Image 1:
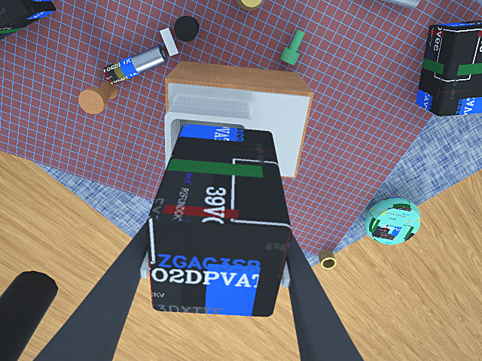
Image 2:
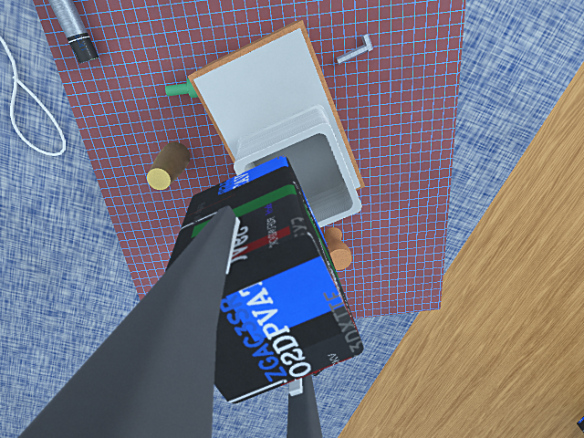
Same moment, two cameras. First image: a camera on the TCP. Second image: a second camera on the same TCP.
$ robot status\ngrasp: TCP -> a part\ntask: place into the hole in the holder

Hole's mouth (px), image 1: (207, 156)
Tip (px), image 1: (224, 166)
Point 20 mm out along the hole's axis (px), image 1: (205, 167)
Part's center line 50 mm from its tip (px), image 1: (220, 216)
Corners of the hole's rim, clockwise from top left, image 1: (170, 118), (246, 125), (239, 189), (171, 184)
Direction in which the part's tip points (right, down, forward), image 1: [0.00, -0.54, 0.84]
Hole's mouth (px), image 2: (299, 187)
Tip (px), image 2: (259, 219)
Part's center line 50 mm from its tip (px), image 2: (262, 268)
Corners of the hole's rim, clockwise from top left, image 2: (240, 167), (324, 130), (355, 207), (278, 238)
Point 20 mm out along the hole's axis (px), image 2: (301, 199)
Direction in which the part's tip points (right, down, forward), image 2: [-0.10, -0.42, 0.90]
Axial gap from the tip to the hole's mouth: 57.7 mm
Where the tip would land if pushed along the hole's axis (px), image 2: (262, 180)
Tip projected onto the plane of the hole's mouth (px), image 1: (227, 134)
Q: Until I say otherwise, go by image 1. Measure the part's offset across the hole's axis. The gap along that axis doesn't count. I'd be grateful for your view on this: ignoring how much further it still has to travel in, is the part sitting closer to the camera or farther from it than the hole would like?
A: closer
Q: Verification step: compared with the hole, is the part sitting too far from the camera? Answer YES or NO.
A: NO
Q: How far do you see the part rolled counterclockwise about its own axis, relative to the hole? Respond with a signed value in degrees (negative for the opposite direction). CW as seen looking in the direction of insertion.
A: 0
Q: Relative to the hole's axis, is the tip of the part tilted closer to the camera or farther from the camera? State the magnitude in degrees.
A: Closer, 4°
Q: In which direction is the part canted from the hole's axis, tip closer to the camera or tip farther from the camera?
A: Closer
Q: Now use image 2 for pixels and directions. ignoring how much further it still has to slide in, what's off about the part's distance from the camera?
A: it's too close
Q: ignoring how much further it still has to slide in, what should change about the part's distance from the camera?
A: make it farther
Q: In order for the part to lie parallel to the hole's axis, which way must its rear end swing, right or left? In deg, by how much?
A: Left, 3°
